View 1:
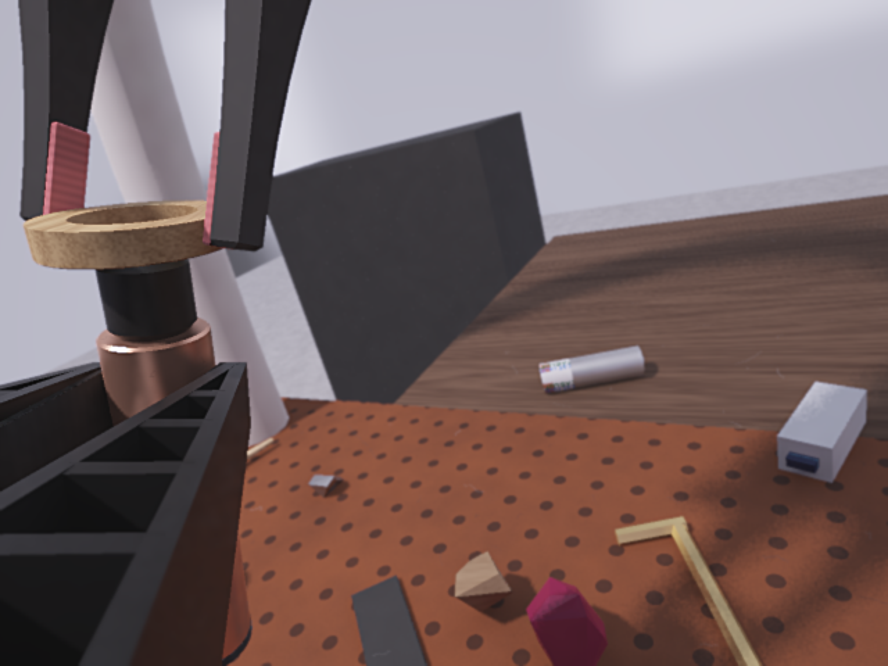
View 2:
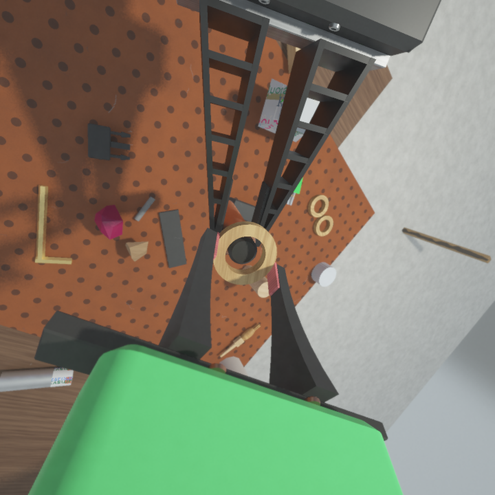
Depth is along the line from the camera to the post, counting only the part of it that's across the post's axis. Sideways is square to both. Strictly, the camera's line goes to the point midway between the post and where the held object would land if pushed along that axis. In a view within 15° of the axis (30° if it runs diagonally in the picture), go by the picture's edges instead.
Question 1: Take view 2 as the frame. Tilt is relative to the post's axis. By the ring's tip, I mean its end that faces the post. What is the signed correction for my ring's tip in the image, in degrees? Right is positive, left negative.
2°
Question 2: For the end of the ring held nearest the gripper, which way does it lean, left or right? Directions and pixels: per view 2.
right
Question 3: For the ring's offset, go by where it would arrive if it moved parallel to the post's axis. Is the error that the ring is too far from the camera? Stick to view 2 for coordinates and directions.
No
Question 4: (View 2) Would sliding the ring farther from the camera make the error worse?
No
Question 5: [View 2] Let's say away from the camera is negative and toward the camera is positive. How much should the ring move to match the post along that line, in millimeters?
-1.4 mm
